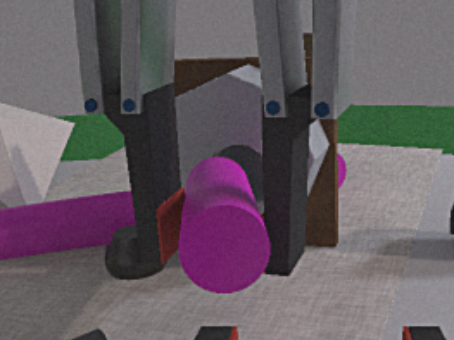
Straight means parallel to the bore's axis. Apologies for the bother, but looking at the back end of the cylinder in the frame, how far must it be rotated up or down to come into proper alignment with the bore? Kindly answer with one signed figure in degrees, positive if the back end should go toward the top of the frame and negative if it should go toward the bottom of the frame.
-7°
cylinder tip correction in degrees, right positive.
23
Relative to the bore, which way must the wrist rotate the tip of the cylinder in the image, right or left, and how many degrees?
Right, 23 degrees
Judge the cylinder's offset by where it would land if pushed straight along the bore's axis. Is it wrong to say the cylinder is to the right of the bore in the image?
Yes
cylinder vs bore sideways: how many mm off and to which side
5.4 mm, left
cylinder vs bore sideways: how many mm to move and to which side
5.4 mm, right
